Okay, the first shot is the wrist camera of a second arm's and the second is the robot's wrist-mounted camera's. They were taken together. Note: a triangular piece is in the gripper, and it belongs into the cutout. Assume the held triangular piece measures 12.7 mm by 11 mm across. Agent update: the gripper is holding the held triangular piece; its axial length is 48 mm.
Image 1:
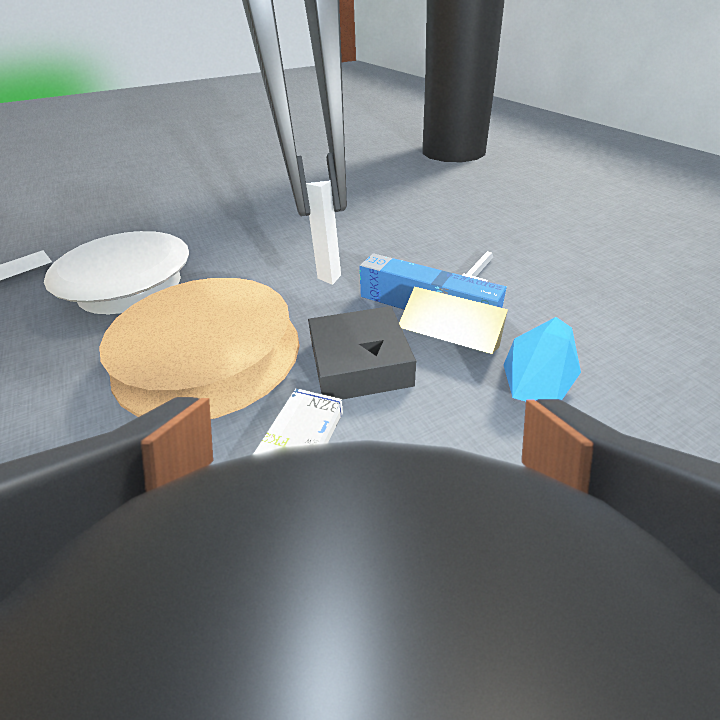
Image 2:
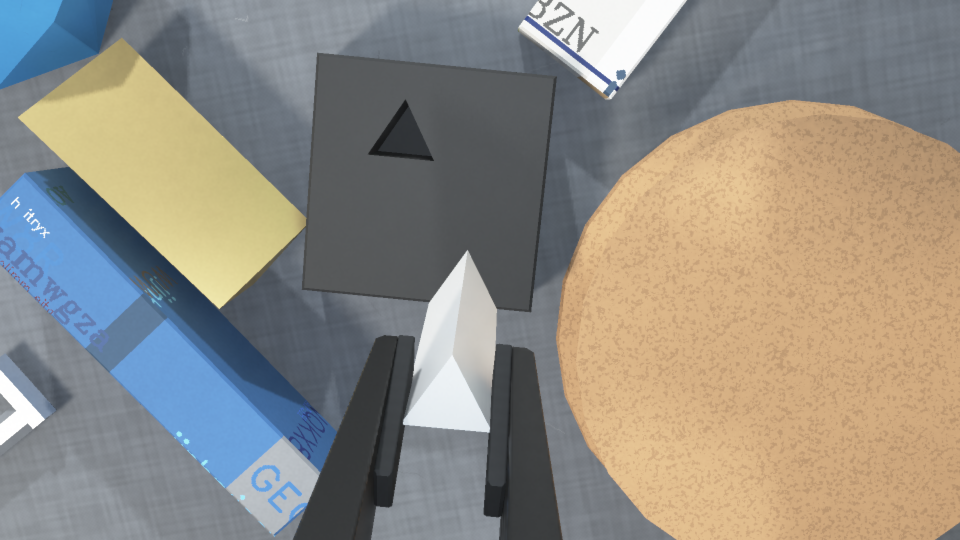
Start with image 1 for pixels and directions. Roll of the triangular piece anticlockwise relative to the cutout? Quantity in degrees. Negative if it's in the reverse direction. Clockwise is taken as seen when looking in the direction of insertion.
+1
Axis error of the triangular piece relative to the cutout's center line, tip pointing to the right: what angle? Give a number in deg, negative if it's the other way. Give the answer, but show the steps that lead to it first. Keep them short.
Tip at [330, 279]
30 mm back along its center line: [323, 222]
If it were straight, that would be at [324, 225]
The difference has a component of 1.5 px to the left
At about 2.07 px/mm, that's 1.5 / 2.07 = 0.7 mm
Its back end leans asin(0.7 / 30) = 1° that way, so its tip points to the right
Answer: +1
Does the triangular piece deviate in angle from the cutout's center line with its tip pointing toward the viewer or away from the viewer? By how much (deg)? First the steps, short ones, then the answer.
Tip at [330, 279]
30 mm back along its center line: [323, 222]
If it were straight, that would be at [324, 225]
The difference has a component of 3.8 px away from the viewer
At about 0.89 px/mm, that's 3.8 / 0.89 = 4.3 mm
Its back end leans asin(4.3 / 30) = 8° that way, so its tip points toward the viewer
Answer: 8° toward
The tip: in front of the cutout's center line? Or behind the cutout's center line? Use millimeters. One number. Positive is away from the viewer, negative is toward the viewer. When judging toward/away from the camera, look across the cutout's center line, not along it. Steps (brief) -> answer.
Tip at [330, 279], cutout at [373, 346]
Gap along the axis ≈ 29.6 mm
Pushed straight in, it lands at [335, 324]
Its miss has a component of 24.9 px away from the viewer
Scale that way ≈ 1.13 px/mm
Offset = 24.9 / 1.13 = 22.0 mm
Answer: +22.0
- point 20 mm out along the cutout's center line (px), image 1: [372, 316]
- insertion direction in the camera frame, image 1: [0.03, 0.74, 0.67]
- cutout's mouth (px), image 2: [402, 138]
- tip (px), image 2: [464, 287]
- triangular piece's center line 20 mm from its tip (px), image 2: [458, 328]
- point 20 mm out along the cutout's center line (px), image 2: [391, 141]
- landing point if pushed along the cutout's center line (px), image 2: [469, 261]
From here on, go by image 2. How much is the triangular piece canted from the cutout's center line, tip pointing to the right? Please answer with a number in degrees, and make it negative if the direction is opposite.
+1
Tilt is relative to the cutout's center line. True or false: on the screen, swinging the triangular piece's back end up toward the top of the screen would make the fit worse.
False
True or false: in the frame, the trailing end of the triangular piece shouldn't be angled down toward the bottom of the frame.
True
